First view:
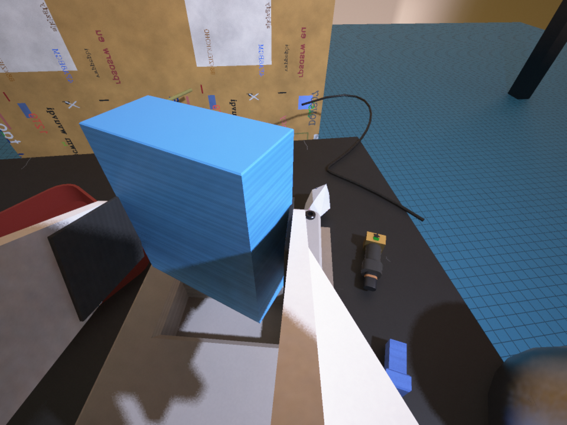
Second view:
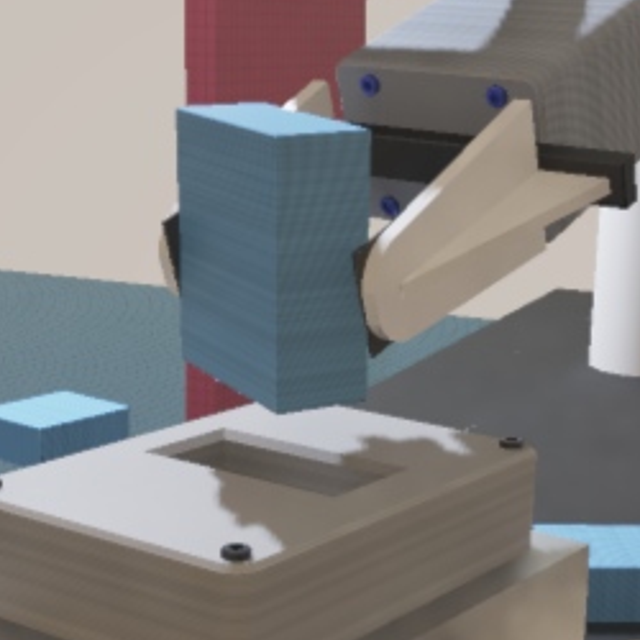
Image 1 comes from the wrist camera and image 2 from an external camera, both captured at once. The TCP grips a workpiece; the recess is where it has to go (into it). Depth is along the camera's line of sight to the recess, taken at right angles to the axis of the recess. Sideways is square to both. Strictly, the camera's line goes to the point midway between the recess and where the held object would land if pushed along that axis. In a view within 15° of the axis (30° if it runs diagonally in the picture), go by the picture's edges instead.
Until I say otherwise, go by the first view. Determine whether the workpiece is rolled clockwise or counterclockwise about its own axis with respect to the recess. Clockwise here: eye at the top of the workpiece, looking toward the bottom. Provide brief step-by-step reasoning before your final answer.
Across its bottom, its midline runs from (201, 293) to (237, 251)
Matched to the recess, that would run from (213, 296) to (227, 249)
So it's rolled about 24° clockwise
Answer: Clockwise
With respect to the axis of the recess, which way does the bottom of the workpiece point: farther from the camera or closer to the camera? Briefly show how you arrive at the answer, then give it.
If it were straight, the workpiece would be seen about 34° from end-on
It's seen about 38° from end-on
Its top leans 38 - 34 = 4° farther from the camera, so its bottom points closer to the camera
Answer: Closer
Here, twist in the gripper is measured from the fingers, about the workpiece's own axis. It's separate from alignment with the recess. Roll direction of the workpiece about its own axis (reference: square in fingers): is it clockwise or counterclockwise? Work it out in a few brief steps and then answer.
Across its bottom, its midline runs from (201, 293) to (237, 251)
Square in the fingers, that would run from (213, 296) to (227, 249)
So it's rolled about 24° clockwise
Answer: Clockwise
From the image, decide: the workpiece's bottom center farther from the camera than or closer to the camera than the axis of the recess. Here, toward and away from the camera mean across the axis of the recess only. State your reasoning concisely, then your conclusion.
The first view: bottom at (220, 270), recess at (230, 307)
The second view: bottom at (270, 379), recess at (274, 459)
Let g be the gap along the axis, d the offset away from the first view's camera, and s the offset to the right in the first view
s ≈ -0.1 mm
In the first view it looks 12.9 mm out along the axis: 0.45 g + 0.89 d = 12.9
In the second view it looks 16.6 mm out along the axis: 0.96 g - 0.27 d + 0.07 s = 16.6
Solving: g = 18.7 mm, d = 5.0 mm
Answer: Farther
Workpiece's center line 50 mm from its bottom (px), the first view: (187, 139)
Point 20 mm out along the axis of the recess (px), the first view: (223, 280)
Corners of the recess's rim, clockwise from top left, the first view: (179, 277), (292, 285), (289, 343), (158, 332)
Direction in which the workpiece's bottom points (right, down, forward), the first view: [0.00, 0.74, 0.67]
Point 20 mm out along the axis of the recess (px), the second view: (275, 368)
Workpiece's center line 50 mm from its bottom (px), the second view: (268, 135)
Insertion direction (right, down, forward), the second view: [-0.03, 0.97, 0.26]
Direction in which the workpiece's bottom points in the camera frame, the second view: [-0.02, 0.95, 0.32]
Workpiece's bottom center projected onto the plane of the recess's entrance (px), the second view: (269, 466)
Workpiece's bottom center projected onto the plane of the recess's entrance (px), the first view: (227, 296)
